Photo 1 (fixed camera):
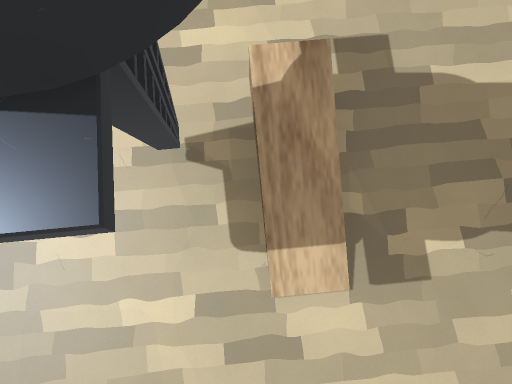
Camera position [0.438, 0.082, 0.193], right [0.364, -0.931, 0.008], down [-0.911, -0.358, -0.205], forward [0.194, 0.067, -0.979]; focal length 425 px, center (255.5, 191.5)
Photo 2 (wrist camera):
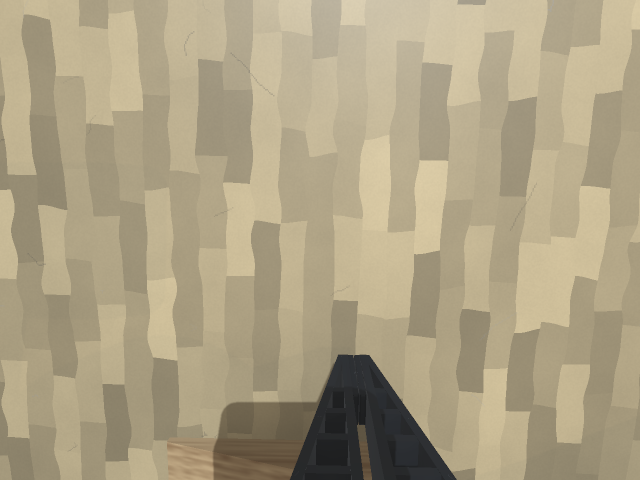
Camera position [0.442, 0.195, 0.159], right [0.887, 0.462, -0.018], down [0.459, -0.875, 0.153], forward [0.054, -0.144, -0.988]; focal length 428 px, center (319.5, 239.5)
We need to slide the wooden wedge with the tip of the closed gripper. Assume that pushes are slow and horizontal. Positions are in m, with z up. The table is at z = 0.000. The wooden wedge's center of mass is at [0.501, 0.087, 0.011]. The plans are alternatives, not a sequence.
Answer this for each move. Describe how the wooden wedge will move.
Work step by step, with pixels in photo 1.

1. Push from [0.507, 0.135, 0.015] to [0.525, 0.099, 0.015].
Center of mass: [294, 142]
Path: [198, 91] to [287, 83]
Looking along the push, its line passes 0.027 m left of the center of mass.
Pushing on the left turns it clockwise.
Answer: It slides, and turns clockwise by about 20° (seen from above).

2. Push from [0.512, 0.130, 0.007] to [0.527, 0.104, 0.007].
Center of mass: [294, 142]
Path: [215, 94] to [278, 85]
Looking along the push, its line passes 0.030 m left of the center of mass.
Pushing on the left turns it clockwise.
Answer: It slides, and turns clockwise by about 15° (seen from above).

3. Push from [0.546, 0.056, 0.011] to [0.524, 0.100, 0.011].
Center of mass: [294, 142]
Path: [389, 79] to [283, 89]
Looking along the push, its line passes 0.026 m right of the center of mass.
Pushing on the right turns it counterclockwise.
Answer: It slides, and turns counterclockwise by about 20° (seen from above).

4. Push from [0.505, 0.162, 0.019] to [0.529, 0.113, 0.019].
Center of mass: [294, 142]
Path: [140, 71] to [262, 61]
Looking along the push, its line passes 0.037 m left of the center of mass.
Pushing on the left turns it clockwise.
Answer: It slides, and turns clockwise by about 10° (seen from above).

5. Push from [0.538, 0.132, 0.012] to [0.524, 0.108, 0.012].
Center of mass: [294, 142]
Path: [231, 39] to [268, 82]
Looking along the push, its line passes 0.009 m left of the center of mass.
The fingertip meets that side 31° from head-on, so it slides along it, and the force ends up near the center of mass.
Answer: It slides along with almost no turn.
